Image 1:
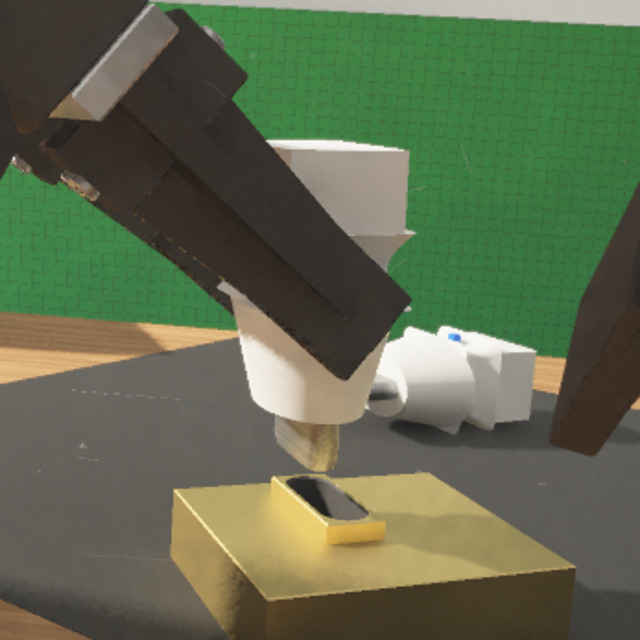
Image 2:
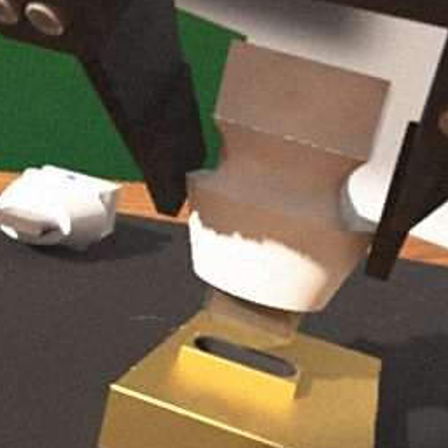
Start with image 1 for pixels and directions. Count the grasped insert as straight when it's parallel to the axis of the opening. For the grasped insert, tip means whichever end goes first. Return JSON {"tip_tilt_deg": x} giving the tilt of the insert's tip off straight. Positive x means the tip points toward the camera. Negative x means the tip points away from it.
{"tip_tilt_deg": -2}

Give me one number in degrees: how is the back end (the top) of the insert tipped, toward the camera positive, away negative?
+2°

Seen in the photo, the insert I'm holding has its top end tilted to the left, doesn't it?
Yes

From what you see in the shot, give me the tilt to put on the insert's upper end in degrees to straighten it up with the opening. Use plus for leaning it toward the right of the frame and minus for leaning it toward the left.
2°

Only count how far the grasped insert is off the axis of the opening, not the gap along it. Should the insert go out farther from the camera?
Yes

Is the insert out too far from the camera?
No

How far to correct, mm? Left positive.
-5.8 mm

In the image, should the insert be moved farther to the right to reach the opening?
Yes
